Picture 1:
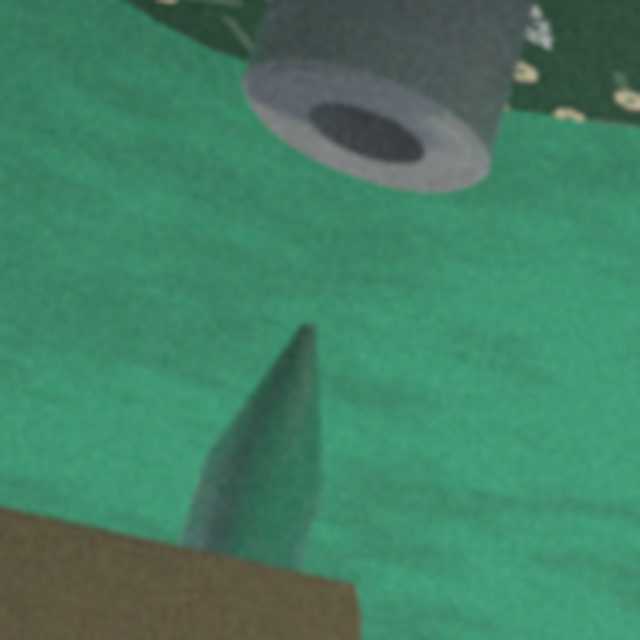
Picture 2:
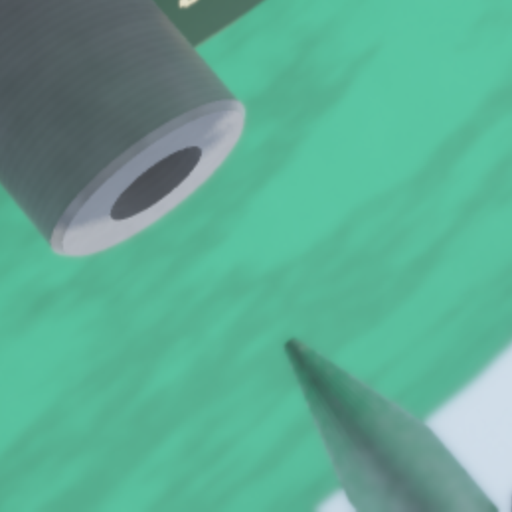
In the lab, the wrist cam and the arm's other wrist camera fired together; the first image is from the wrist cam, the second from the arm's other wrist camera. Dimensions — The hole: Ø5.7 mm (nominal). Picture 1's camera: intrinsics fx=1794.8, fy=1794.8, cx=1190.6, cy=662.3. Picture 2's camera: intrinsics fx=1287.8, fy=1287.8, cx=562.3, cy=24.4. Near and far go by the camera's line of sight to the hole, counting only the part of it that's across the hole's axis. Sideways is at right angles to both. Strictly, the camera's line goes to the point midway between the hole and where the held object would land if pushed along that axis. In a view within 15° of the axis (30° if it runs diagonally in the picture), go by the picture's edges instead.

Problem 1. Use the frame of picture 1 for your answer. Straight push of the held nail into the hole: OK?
Yes. It's lined up and straight, so push it straight in.
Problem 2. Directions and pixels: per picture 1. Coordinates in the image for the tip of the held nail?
(309, 326)
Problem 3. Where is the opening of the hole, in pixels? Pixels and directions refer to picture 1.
(367, 134)
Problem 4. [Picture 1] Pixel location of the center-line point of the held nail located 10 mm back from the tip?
(253, 512)
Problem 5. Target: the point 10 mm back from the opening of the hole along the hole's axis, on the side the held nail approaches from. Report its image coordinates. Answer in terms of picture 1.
(314, 308)
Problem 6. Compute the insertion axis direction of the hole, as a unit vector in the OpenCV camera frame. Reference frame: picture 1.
[0.14, -0.95, 0.26]
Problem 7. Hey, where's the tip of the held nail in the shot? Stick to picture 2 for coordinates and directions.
(288, 341)
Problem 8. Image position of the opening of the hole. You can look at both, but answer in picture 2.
(156, 183)
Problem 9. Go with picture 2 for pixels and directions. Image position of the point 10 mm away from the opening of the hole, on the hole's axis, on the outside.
(276, 327)
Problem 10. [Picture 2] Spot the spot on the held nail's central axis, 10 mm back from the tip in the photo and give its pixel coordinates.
(415, 495)
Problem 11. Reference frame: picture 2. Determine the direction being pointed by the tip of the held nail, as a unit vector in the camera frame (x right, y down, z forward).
[-0.67, -0.72, 0.19]
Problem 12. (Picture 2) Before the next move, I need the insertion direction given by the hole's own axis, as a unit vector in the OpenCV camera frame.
[-0.67, -0.71, 0.19]
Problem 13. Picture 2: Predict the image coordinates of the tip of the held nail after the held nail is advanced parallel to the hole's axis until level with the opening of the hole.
(156, 183)
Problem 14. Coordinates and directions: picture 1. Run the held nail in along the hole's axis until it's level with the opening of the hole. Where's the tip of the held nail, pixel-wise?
(366, 134)
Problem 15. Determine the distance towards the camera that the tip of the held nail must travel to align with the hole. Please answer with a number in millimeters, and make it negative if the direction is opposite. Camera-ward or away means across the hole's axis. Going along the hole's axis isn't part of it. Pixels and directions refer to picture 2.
0.0
